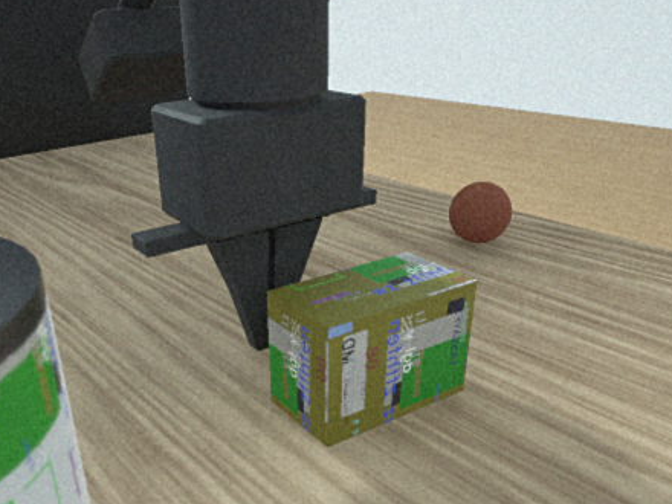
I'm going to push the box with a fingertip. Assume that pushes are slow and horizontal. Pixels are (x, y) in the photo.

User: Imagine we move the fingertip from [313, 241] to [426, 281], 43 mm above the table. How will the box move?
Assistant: It slides, and turns clockwise by about 25° (seen from above).

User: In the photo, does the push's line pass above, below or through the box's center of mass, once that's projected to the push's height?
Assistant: Above it

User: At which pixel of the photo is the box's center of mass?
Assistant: [369, 343]

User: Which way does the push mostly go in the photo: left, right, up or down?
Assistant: right
